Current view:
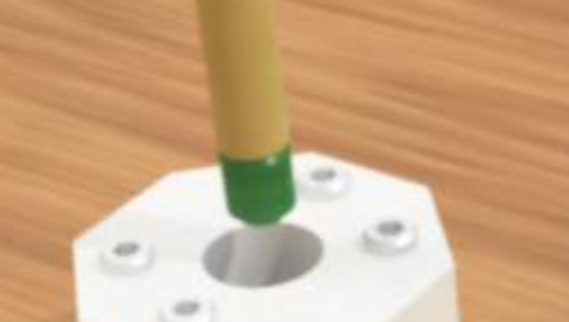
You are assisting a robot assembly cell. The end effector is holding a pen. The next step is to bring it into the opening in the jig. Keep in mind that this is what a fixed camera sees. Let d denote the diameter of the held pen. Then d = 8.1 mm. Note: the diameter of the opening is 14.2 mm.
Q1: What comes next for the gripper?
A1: It's lined up and straight, so guide it straight in.
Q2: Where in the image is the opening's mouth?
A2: [262, 254]
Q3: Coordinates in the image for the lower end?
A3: [262, 211]
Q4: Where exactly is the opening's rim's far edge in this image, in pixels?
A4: [258, 222]
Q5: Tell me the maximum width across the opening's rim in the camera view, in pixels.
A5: 124
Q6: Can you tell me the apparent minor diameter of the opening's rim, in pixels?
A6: 66
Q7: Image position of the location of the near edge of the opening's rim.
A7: [267, 287]
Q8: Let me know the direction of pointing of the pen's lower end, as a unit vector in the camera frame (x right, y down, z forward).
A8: [0.09, 0.84, 0.53]
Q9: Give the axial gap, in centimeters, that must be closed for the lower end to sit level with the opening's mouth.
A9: 0.6 cm
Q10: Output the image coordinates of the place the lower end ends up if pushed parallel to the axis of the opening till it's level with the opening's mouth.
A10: [268, 253]
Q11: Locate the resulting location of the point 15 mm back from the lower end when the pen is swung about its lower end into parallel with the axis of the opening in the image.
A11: [247, 93]
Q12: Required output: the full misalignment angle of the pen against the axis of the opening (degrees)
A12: 0
